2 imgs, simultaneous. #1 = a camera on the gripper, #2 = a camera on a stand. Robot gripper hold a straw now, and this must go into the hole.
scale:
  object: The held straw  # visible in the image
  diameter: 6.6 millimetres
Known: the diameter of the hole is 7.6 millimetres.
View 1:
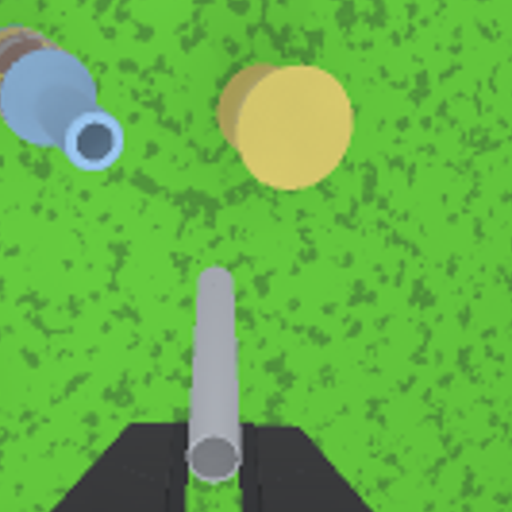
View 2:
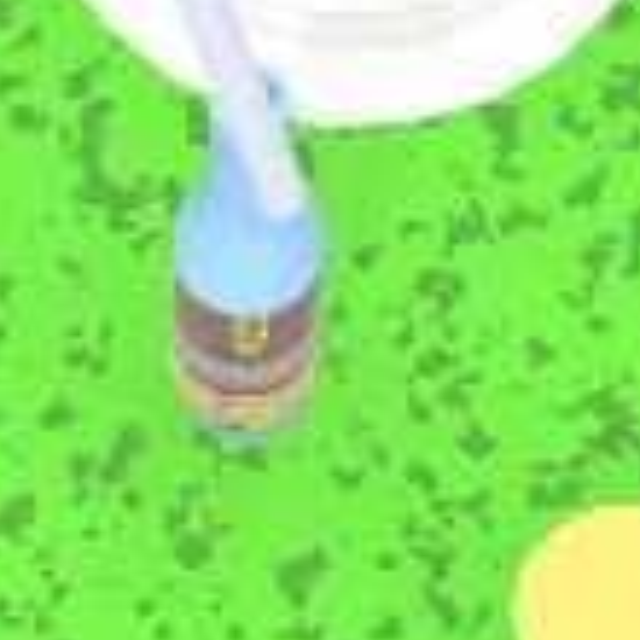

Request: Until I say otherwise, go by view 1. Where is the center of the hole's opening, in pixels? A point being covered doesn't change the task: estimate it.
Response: [95, 141]
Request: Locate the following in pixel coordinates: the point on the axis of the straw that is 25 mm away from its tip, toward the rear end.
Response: [215, 329]
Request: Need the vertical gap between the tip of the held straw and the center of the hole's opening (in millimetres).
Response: 24
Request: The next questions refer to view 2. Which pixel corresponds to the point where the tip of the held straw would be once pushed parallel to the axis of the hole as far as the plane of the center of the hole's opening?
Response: [281, 275]
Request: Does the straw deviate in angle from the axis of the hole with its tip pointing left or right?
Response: right
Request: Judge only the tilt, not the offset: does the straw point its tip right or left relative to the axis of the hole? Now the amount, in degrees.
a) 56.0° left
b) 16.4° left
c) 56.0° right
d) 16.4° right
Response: d
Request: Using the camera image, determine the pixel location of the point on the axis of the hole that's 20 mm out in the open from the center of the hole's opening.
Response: [253, 31]
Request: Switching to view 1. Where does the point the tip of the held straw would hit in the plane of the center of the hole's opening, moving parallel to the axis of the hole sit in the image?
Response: [175, 242]
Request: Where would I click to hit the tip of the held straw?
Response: [215, 283]
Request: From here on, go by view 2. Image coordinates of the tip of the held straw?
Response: [284, 198]
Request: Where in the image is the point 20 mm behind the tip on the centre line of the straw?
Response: [245, 104]
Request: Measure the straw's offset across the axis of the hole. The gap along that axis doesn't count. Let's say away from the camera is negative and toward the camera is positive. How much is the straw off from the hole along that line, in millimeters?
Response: +28 mm
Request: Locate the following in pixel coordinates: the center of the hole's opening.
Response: [251, 98]
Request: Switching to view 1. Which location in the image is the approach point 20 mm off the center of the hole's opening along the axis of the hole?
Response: [121, 167]
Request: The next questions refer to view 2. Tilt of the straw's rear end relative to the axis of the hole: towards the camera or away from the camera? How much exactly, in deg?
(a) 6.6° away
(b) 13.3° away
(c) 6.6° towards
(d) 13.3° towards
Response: b
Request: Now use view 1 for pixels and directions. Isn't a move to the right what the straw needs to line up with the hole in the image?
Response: No
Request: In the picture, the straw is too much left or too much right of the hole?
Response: Too much right
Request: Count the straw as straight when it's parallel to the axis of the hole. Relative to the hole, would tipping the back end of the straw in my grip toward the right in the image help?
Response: Yes
